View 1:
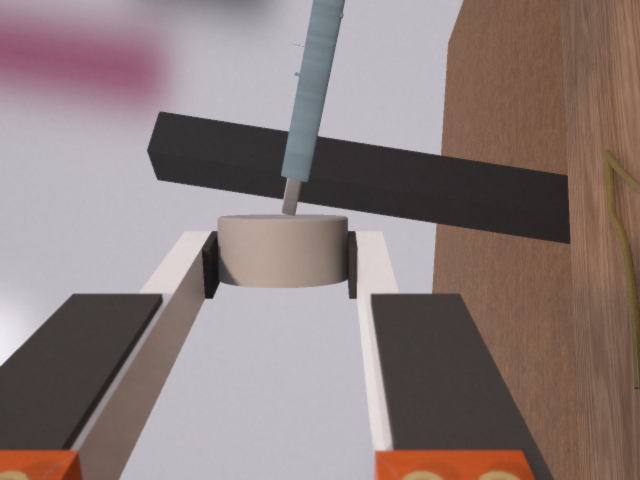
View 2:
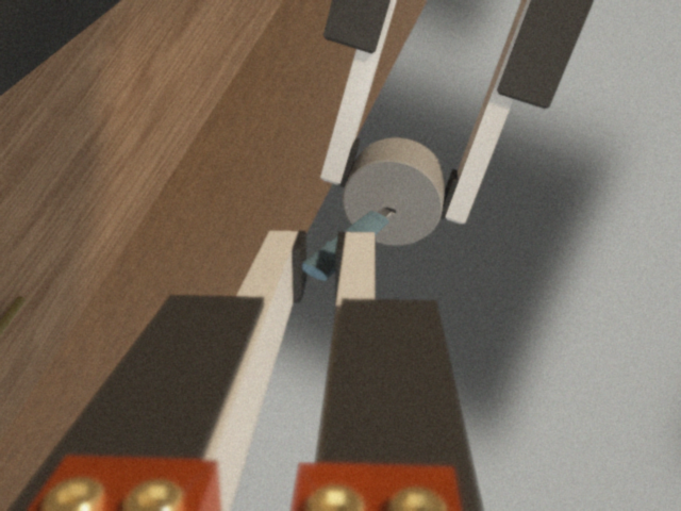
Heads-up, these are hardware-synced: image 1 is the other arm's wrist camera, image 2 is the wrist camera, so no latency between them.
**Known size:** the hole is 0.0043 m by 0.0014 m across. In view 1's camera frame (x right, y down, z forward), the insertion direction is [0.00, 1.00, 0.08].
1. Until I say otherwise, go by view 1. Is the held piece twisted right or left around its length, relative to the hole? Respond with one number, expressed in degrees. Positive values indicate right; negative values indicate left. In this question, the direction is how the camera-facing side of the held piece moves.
-6
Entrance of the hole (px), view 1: [283, 216]
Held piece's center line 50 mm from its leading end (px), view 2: [340, 249]
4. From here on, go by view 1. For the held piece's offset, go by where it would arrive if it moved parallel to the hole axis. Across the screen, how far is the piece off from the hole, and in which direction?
1.1 mm to the right
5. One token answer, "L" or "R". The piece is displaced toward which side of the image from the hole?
R
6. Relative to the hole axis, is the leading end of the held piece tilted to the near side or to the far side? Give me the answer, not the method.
Far side
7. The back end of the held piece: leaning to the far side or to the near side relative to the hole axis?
Near side
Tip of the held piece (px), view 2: [386, 210]
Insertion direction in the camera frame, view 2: [0.18, -0.58, 0.79]
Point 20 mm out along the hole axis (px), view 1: [283, 138]
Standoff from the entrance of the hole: 0.5 mm
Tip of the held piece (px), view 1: [287, 214]
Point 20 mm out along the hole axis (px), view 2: [381, 244]
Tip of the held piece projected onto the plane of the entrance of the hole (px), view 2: [386, 209]
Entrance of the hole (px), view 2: [390, 210]
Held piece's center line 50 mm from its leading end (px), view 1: [326, 14]
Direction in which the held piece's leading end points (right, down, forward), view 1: [-0.20, 0.91, 0.36]
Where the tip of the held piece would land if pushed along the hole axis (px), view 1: [287, 216]
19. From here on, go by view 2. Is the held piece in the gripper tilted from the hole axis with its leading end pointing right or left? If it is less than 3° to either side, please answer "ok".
Right
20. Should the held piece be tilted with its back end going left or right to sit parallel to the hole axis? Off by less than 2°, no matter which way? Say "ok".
Right
